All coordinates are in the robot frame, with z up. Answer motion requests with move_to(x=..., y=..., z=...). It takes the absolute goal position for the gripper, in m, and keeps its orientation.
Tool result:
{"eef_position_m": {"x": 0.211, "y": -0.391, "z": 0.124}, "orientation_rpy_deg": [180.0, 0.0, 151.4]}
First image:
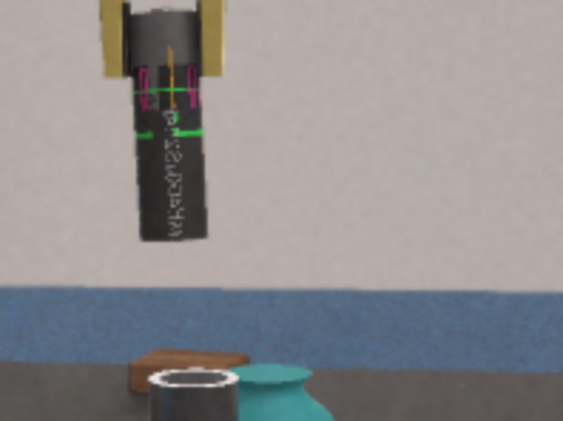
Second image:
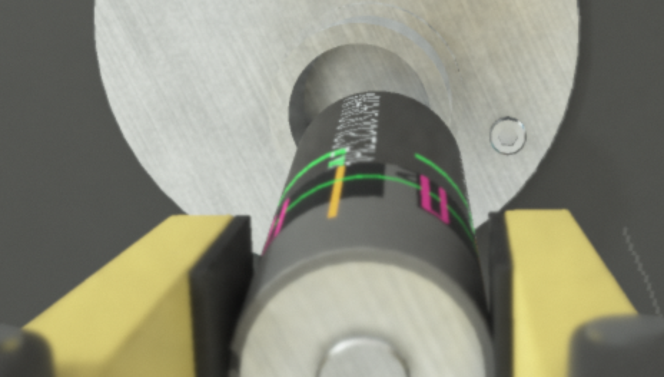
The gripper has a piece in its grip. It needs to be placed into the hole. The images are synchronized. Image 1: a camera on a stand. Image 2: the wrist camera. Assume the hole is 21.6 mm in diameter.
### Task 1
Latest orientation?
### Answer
[180.0, 0.0, 151.4]
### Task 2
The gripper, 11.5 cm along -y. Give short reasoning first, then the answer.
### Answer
Now at {"x": 0.211, "y": -0.391, "z": 0.124}
Move by {"x": 0.000, "y": -0.115, "z": 0.000}
x: 0.211 + 0.000 = 0.211
y: -0.391 - 0.115 = -0.506
z: 0.124 + 0.000 = 0.124
Answer: move_to(x=0.211, y=-0.506, z=0.124)
